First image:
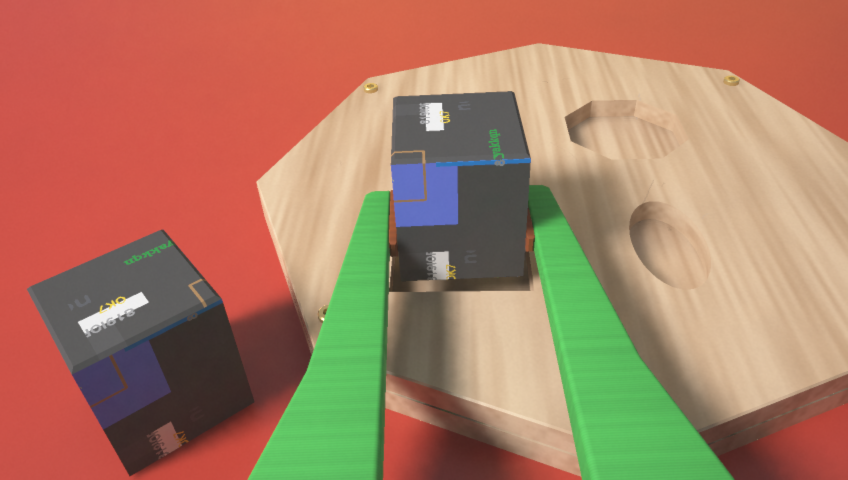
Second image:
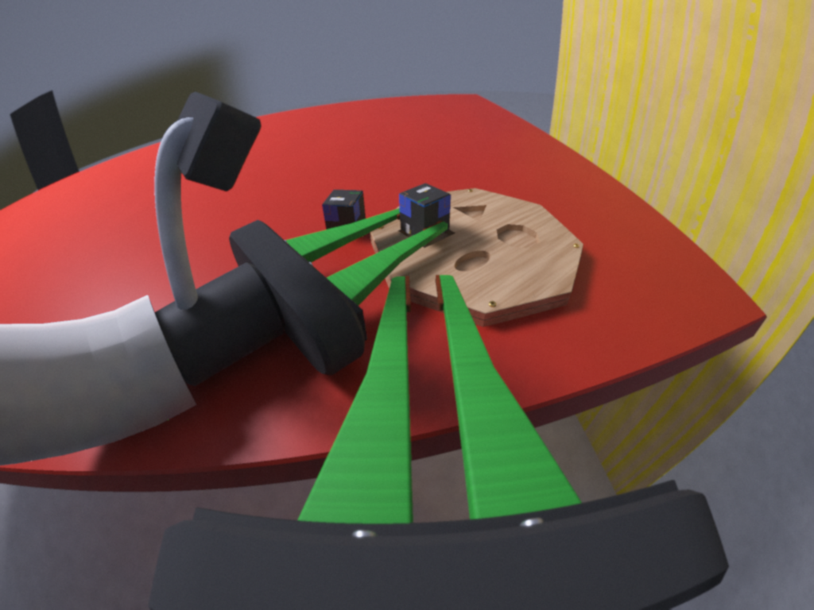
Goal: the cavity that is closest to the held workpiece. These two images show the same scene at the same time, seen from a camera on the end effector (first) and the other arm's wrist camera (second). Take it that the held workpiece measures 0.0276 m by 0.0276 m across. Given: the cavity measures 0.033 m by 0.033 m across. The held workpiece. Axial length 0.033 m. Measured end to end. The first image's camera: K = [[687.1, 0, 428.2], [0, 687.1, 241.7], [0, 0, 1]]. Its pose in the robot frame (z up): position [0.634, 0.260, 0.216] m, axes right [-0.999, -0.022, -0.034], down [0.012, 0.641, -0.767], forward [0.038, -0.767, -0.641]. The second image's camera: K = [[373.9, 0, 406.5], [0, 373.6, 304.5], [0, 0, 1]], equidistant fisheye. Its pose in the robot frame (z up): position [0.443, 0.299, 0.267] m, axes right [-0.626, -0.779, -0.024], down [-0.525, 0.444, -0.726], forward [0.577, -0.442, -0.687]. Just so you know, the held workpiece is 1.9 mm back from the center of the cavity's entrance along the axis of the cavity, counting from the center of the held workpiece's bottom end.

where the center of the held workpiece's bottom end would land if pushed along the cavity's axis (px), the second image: [424, 232]
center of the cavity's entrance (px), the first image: [460, 244]
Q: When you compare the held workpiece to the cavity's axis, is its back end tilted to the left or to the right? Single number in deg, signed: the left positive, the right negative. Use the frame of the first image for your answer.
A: 0
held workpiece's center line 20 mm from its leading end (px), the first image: [457, 173]
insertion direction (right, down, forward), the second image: [0.02, 0.73, 0.69]
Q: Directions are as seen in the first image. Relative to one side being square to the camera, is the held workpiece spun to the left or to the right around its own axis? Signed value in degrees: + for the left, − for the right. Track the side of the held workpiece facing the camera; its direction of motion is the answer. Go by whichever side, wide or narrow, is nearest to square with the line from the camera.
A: -3
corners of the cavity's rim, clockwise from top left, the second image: [397, 230], [428, 217], [455, 233], [424, 248]
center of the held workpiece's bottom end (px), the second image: [424, 230]
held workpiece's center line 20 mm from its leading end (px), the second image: [424, 207]
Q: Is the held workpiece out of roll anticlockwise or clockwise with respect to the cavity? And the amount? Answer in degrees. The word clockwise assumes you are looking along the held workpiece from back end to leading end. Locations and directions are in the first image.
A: anticlockwise, 3°
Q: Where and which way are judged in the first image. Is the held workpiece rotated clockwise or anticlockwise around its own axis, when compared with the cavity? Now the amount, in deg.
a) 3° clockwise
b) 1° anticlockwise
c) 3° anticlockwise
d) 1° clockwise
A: c
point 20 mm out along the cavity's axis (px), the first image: [459, 176]
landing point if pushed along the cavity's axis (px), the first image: [458, 248]
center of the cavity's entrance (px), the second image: [426, 231]
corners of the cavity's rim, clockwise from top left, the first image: [397, 205], [522, 203], [534, 290], [388, 292]
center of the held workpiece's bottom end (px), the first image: [458, 242]
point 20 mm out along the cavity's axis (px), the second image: [426, 209]
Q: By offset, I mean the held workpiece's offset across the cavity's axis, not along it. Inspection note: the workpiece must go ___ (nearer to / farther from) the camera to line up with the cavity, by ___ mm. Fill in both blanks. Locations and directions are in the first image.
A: Farther from, 1.4 mm
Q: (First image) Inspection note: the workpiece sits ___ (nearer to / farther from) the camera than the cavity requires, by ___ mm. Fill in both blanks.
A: Nearer to, 1.4 mm
